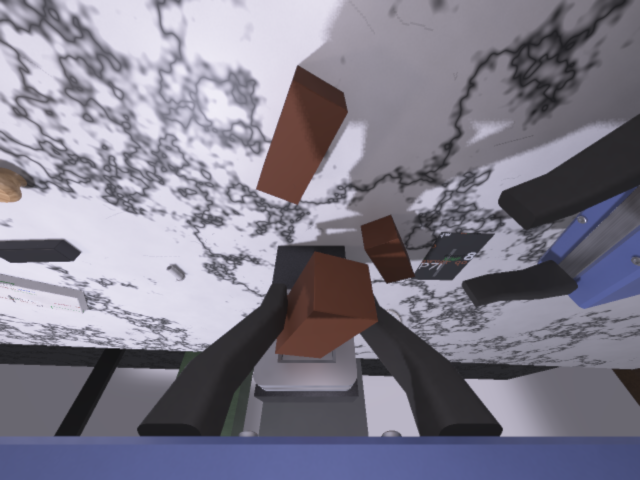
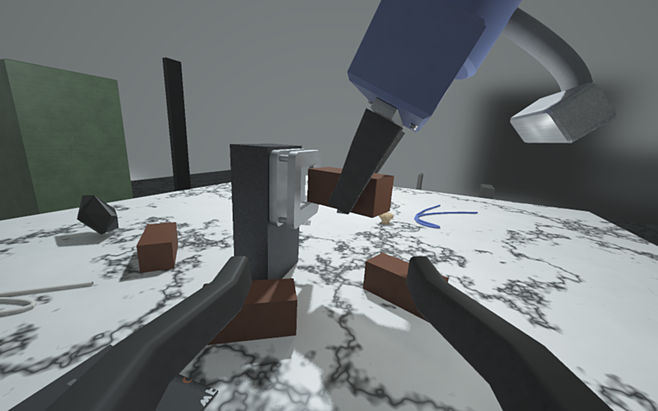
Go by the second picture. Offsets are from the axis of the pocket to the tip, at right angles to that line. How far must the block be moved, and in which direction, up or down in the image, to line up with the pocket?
2.7 mm down
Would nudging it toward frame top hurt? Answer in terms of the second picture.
Yes
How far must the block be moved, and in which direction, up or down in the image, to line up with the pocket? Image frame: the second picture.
2.7 mm down
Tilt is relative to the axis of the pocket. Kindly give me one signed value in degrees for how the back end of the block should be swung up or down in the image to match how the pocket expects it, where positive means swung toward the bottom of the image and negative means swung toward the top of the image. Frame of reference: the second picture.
-3.8°
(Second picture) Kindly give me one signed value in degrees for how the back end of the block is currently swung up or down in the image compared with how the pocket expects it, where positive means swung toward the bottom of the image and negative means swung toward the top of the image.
+3.8°
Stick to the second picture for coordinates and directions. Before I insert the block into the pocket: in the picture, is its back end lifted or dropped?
Dropped
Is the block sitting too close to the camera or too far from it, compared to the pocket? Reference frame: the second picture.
Too far
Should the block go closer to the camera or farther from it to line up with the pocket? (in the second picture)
Closer
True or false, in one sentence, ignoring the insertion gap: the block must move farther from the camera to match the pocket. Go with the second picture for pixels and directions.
False, it must not move farther from the camera.
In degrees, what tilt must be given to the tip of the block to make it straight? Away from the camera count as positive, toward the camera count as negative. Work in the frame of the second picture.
-21.4°
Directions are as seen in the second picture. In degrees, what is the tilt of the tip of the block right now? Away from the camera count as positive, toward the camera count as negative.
+21.4°
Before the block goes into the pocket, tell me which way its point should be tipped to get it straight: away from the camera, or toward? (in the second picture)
Toward
